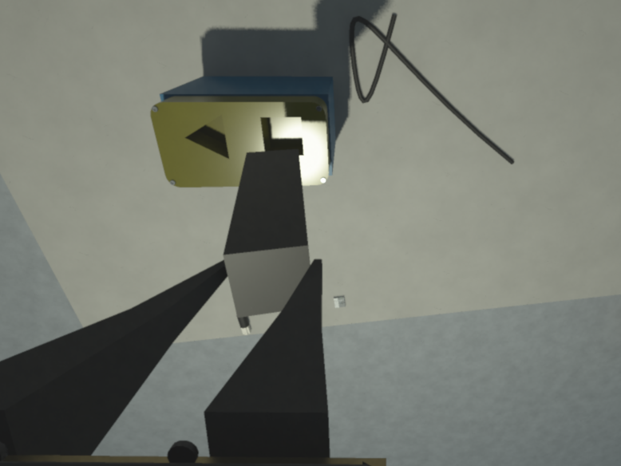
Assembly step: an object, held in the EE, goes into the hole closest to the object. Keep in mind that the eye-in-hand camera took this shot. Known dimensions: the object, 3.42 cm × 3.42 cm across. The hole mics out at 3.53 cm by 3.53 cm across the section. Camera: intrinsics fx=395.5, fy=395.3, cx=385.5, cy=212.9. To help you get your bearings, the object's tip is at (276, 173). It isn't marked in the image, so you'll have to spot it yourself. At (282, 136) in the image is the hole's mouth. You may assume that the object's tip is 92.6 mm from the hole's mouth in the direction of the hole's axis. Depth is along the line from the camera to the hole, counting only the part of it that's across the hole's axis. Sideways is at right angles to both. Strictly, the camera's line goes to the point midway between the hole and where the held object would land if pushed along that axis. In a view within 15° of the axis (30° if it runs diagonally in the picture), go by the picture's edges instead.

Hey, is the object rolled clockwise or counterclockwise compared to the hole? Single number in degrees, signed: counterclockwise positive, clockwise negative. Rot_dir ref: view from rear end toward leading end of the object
+1
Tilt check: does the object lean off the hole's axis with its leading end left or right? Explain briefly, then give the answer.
Leading end at (276, 173)
50 mm back along its center line: (274, 206)
If it were straight, that would be at (262, 204)
The difference has a component of 12.5 px right
At about 1.76 px/mm, that's 12.5 / 1.76 = 7.1 mm
Its rear end leans asin(7.1 / 50) = 8° that way, so its leading end points left
Answer: Left
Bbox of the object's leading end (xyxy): [246, 148, 303, 198]
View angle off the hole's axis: 18°
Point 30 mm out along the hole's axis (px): (277, 146)
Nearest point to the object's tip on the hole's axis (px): (263, 173)
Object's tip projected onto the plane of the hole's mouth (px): (292, 137)
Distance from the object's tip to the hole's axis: 8.9 mm
